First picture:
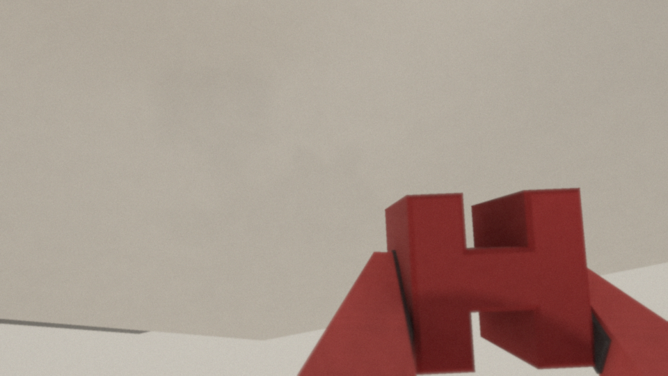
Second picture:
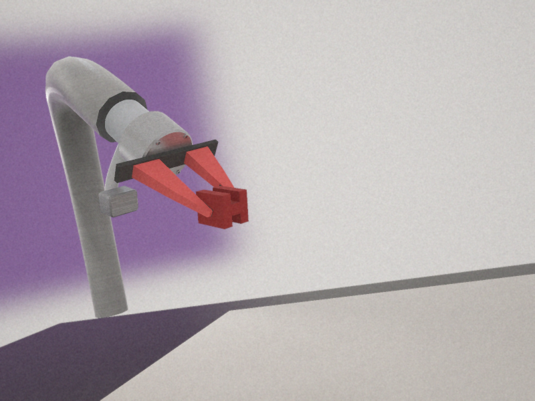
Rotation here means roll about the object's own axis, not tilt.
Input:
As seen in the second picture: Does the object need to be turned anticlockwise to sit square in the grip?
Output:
yes
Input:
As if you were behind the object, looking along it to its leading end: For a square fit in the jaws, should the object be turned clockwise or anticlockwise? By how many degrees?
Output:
clockwise, 4.4 deg
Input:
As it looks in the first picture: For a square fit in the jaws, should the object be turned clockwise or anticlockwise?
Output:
clockwise
